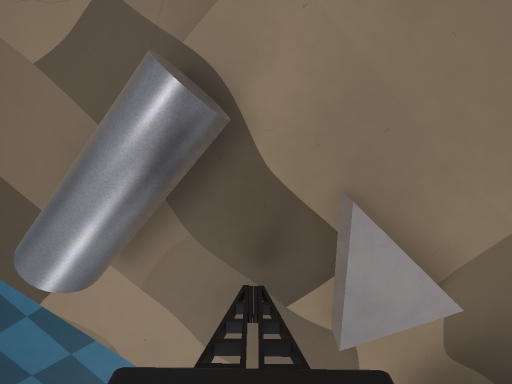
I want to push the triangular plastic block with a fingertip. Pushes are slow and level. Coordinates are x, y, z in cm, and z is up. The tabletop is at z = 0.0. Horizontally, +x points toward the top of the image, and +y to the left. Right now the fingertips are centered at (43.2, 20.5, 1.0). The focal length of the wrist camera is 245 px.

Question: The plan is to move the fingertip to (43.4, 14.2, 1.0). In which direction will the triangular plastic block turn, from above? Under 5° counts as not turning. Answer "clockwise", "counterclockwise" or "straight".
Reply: straight
